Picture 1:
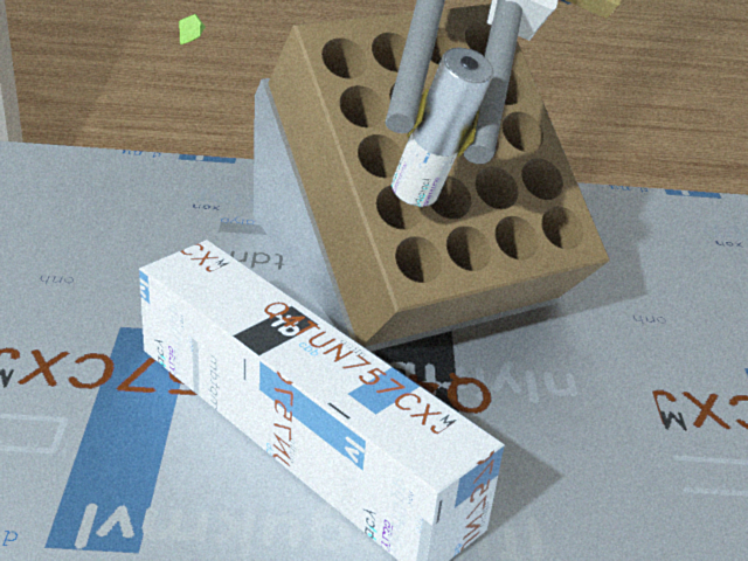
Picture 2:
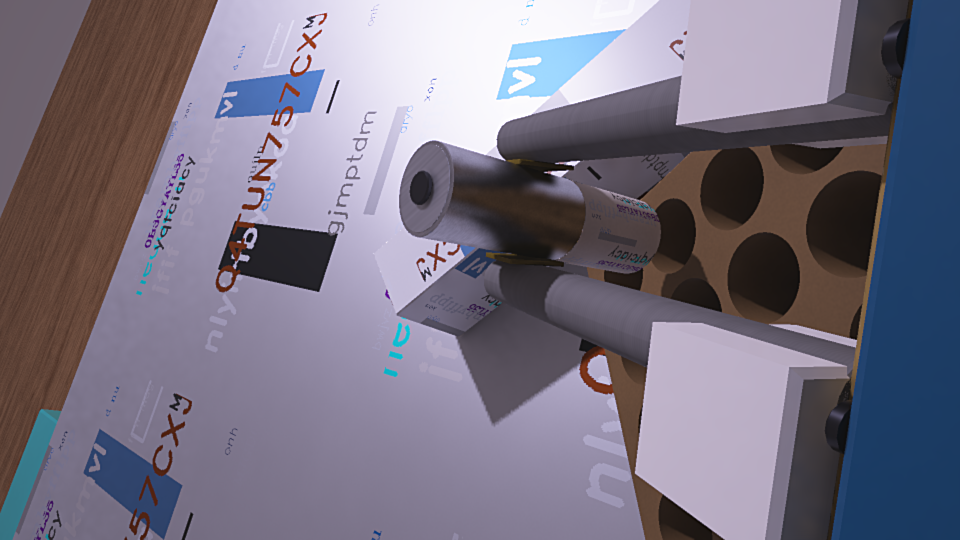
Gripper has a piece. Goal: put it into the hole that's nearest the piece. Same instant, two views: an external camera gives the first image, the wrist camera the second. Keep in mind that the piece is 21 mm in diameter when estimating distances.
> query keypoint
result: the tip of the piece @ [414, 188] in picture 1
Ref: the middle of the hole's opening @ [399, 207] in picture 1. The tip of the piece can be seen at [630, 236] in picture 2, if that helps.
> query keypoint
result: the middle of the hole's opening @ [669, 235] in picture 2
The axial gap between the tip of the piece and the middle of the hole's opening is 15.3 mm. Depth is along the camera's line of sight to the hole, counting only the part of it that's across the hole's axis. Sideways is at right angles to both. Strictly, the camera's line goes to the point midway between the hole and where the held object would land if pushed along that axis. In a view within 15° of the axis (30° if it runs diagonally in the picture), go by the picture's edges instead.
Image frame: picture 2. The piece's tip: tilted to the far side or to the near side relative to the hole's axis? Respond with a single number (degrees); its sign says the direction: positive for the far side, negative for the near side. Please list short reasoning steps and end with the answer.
If it were straight, the piece would be seen about 55° from end-on
It's seen about 39° from end-on
Its rear end leans 55 - 39 = 16° to the near side, so its tip points to the far side
So: 16
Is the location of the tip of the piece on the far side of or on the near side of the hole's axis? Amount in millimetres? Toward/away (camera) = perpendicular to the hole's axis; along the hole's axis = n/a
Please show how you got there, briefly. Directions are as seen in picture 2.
Picture 2: tip at [630, 236], hole at [669, 235]
Picture 1: tip at [414, 188], hole at [399, 207]
Let g be the gap along the axis, d the offset away from picture 2's camera, and s the offset downward in picture 2
s ≈ 1.2 mm
In picture 2 it looks 10.7 mm out along the axis: 0.79 g + 0.62 d = 10.7
In picture 1 it looks 10.3 mm out along the axis: 0.54 g - 0.77 d + 0.33 s = 10.3
Solving: g = 15.2 mm, d = -2.2 mm
So: Near side, 2.2 mm
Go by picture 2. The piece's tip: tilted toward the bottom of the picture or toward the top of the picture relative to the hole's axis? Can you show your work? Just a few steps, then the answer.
Tip at [630, 236]
50 mm back along its center line: [495, 205]
If it were straight, that would be at [464, 223]
The difference has a component of 20.3 px toward the top of the picture
At about 4.12 px/mm, that's 20.3 / 4.12 = 4.9 mm
Its rear end leans asin(4.9 / 50) = 6° that way, so its tip points toward the bottom of the picture
So: Down
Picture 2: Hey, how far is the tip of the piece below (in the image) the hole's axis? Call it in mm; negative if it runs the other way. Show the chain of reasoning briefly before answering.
Tip at [630, 236], hole at [669, 235]
Gap along the axis ≈ 15.3 mm
Pushed straight in, it lands at [674, 240]
Its miss has a component of 4.0 px toward the bottom of the picture
Scale that way ≈ 3.41 px/mm
Offset = 4.0 / 3.41 = 1.2 mm
So: 1.2
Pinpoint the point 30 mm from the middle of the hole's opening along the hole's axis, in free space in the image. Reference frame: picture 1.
[423, 177]
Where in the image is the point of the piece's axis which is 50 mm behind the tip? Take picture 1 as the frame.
[451, 103]
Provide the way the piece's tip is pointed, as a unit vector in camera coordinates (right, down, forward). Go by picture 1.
[-0.27, 0.62, 0.74]
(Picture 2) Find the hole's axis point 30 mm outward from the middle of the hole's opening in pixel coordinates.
[581, 228]
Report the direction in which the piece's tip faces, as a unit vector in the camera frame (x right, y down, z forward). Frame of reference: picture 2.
[0.78, 0.11, 0.62]
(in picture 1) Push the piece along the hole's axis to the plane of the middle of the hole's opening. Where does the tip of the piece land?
[402, 203]
